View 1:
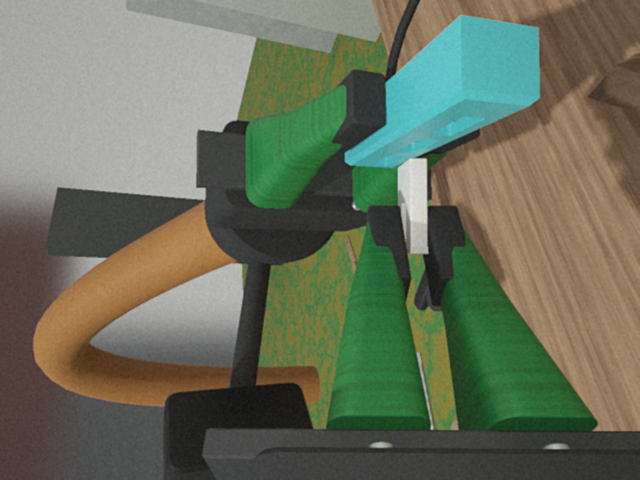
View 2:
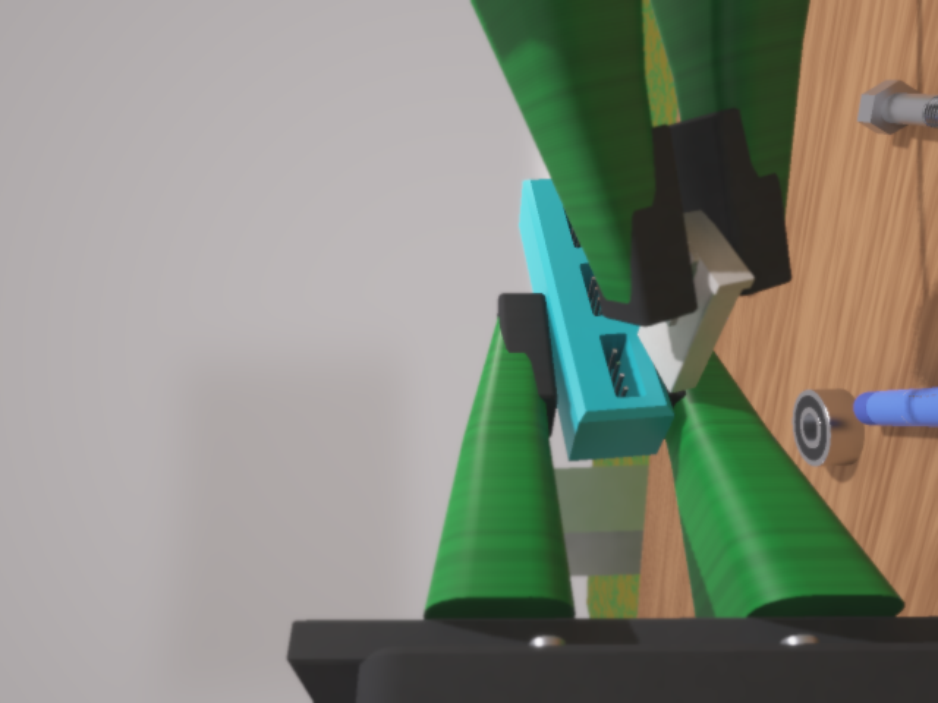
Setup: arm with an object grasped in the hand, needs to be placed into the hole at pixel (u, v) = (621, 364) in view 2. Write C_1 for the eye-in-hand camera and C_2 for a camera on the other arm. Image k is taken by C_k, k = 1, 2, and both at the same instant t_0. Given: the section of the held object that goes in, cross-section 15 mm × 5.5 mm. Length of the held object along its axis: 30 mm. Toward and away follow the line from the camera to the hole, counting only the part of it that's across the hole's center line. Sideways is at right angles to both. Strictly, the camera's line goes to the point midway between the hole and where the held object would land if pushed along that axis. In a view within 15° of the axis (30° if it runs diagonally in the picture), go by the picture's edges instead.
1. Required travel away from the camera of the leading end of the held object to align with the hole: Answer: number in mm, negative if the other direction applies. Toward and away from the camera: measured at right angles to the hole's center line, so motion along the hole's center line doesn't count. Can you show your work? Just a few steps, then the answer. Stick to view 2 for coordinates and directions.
View 2: leading end at [665, 360], hole at [621, 364]
View 1: leading end at [411, 162], hole at [387, 161]
Let g be the gap along the axis, d the offset away from view 2's camera, and s the offset to the right in view 2
s ≈ 7.5 mm
In view 2 it looks 3.2 mm out along the axis: 0.63 g + 0.78 d - 0.03 s = 3.2
In view 1 it looks 0.8 mm out along the axis: 0.98 g - 0.12 d + 0.17 s = 0.8
Solving: g = 0.0 mm, d = 4.4 mm
Answer: -4.4

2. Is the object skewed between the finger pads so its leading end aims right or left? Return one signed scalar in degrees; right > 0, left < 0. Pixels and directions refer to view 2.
0

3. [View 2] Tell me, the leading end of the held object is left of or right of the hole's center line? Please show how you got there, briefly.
Leading end at [665, 360], hole at [621, 364]
Gap along the axis ≈ 0.1 mm
Pushed straight in, it lands at [665, 360]
Its miss has a component of 40.0 px right
Scale that way ≈ 5.34 px/mm
Offset = 40.0 / 5.34 = 7.5 mm
Answer: Right

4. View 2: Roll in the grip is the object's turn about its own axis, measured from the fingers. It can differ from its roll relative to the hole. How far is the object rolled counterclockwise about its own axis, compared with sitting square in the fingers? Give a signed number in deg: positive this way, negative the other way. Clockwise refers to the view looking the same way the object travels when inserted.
-6

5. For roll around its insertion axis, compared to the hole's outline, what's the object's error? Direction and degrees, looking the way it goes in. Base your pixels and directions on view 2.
Counterclockwise 10°

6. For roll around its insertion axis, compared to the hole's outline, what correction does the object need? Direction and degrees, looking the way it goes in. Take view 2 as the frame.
Clockwise 10°
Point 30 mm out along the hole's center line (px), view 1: [387, 253]
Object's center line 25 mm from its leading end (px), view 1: [412, 238]
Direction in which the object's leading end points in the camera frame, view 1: [0.00, -1.00, 0.04]
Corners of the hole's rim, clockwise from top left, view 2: [598, 334], [627, 332], [646, 395], [616, 398]
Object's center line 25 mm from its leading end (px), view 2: [702, 267]
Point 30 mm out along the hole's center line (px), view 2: [657, 249]
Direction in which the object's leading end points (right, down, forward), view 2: [-0.01, 0.62, 0.79]
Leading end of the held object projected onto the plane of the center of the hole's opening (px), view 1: [411, 162]

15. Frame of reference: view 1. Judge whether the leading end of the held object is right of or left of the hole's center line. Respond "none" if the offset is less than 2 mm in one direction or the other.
Right

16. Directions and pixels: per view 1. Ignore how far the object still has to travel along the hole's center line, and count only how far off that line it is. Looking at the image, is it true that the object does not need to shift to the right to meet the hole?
Yes
